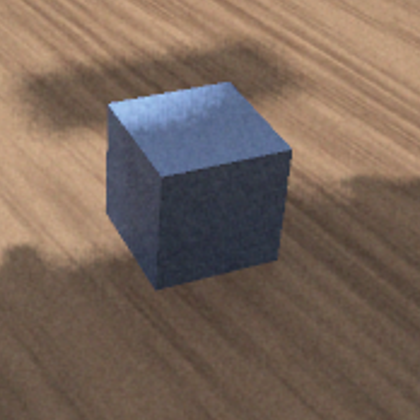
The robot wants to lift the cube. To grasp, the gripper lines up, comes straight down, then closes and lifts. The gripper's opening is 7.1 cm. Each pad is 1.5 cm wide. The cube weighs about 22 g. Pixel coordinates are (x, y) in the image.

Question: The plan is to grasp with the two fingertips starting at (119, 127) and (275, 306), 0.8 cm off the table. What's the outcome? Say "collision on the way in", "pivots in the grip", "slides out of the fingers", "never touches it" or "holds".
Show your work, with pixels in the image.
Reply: Way in: clear.
The fingers overlap it by 2.1 cm from their tips.
Width at the pads: 2.9 cm
Once gripped, the pads press on it head-on.
Weight: about 22 g
Center of mass: (193, 182), 0.1 cm horizontally from the middle of where it's gripped
The pads can hold that.
Answer: holds
